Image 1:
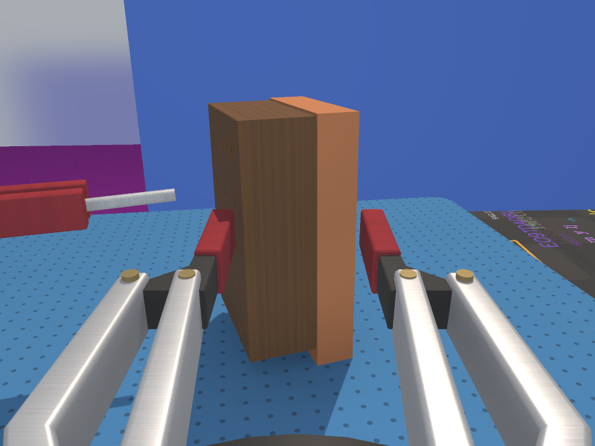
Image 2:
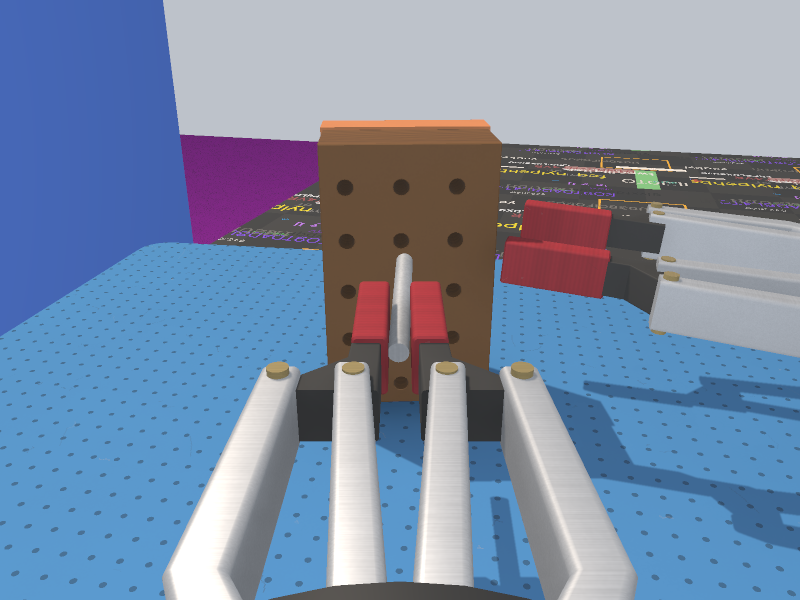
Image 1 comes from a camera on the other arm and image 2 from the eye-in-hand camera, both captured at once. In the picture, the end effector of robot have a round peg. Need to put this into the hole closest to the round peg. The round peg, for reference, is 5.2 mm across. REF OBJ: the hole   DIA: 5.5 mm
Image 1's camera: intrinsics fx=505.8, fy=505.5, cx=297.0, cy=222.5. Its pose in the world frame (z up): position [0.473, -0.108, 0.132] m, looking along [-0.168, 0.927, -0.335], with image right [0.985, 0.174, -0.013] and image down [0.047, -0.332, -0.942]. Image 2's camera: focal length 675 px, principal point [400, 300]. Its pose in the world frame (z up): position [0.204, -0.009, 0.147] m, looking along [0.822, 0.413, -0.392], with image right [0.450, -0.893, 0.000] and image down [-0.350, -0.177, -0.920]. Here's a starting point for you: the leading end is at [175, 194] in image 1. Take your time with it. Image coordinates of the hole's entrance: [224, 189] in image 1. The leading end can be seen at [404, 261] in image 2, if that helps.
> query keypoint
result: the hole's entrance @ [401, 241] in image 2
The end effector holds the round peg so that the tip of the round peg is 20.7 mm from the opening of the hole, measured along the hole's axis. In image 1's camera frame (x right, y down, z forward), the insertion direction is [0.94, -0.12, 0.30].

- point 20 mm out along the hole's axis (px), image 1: [176, 194]
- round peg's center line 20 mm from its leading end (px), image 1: [124, 200]
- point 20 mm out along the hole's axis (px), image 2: [404, 260]
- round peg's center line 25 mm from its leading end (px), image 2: [402, 293]
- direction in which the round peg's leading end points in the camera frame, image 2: [0.03, -0.43, 0.90]
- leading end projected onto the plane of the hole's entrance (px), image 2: [401, 240]
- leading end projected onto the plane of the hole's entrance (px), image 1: [224, 189]
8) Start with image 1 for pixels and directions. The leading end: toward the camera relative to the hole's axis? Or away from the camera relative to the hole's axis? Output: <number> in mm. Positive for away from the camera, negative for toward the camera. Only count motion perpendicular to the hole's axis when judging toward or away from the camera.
-0.1
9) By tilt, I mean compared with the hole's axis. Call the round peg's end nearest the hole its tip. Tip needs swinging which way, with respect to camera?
Away from the camera.
